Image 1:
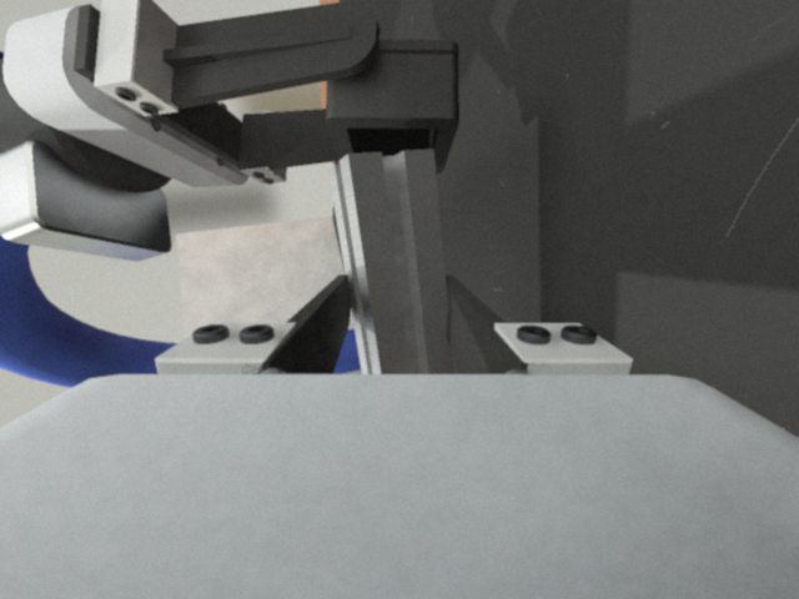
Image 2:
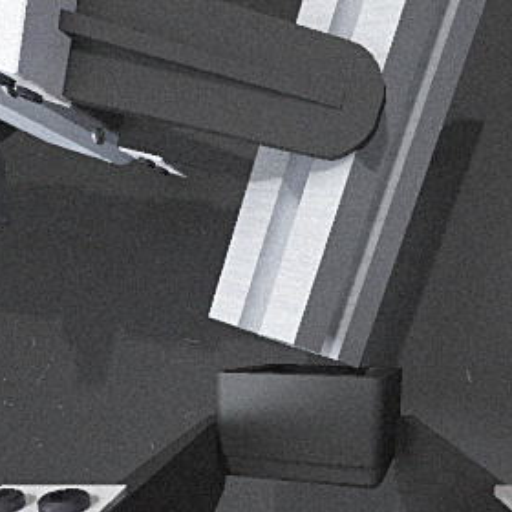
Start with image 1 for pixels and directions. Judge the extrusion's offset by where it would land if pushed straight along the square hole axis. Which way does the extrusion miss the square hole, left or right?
left

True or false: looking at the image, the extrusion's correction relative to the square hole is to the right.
True

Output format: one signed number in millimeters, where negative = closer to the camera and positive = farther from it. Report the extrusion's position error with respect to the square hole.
-7.2

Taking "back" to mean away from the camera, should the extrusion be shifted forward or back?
back

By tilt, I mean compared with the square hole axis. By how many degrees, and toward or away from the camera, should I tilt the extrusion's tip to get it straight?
16 degrees, away from the camera.

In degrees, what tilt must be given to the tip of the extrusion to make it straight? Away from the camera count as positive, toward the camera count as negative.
+16°

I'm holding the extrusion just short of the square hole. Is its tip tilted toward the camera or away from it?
Toward the camera.

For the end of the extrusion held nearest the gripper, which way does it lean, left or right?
right

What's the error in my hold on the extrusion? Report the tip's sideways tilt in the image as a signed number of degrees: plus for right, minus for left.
-8°
